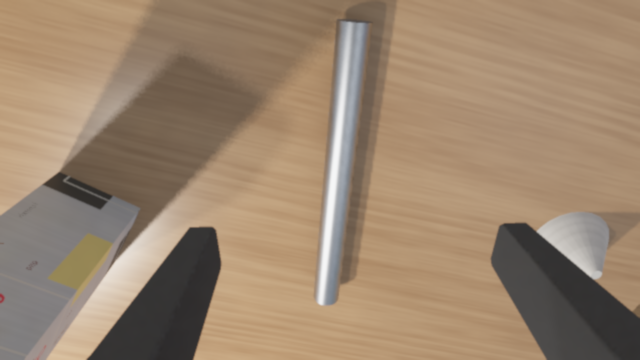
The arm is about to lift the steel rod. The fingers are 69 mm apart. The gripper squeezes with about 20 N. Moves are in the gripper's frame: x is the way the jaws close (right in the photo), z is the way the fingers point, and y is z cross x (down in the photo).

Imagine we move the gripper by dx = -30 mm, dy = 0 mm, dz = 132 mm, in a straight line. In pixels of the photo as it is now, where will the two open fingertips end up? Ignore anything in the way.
[218, 100] and [341, 99]

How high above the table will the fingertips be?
-7 mm

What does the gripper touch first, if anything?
The steel rod
